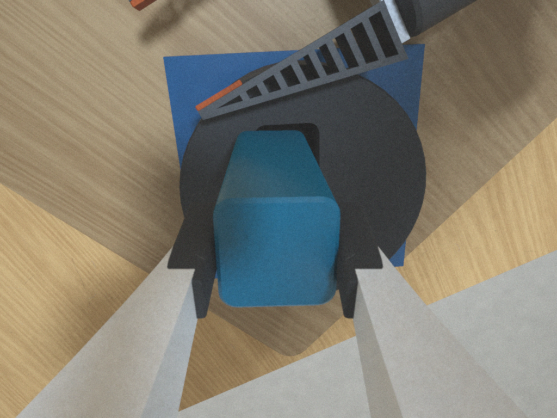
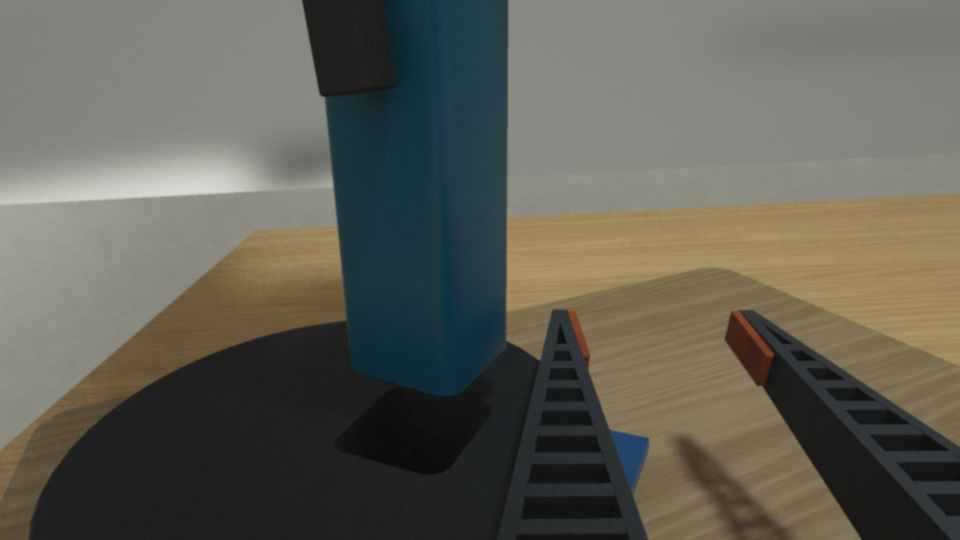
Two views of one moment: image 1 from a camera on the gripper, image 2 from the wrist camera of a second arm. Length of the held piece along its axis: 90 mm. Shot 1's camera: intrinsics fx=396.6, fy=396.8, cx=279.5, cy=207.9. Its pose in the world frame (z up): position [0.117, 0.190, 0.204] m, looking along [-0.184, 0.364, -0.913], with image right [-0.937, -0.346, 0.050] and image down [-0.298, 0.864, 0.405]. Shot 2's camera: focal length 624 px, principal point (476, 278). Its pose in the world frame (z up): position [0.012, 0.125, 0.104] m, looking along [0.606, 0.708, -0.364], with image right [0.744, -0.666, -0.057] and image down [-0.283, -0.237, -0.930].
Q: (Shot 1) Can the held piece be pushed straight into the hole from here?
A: Not yet. Swing the held piece's rear end 3 degrees further from the camera, pivoting on its tip. Roll it 2 degrees anticlockwise, as seen from its rear end. Move the held piece 9 mm to the right and 2 mm further from the camera. Then guide it straight in.
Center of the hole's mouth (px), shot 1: (287, 155)
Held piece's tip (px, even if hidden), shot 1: (271, 163)
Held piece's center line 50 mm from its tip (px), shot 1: (273, 201)
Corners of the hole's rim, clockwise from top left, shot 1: (253, 125), (319, 122), (319, 183), (258, 187)
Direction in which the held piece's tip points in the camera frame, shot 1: [-0.04, -0.36, 0.93]
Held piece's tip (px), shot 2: (431, 358)
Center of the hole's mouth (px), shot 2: (415, 425)
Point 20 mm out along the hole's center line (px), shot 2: (408, 355)
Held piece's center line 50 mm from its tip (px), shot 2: (422, 162)
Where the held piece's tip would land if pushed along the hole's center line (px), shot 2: (435, 407)
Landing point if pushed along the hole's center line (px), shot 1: (270, 154)
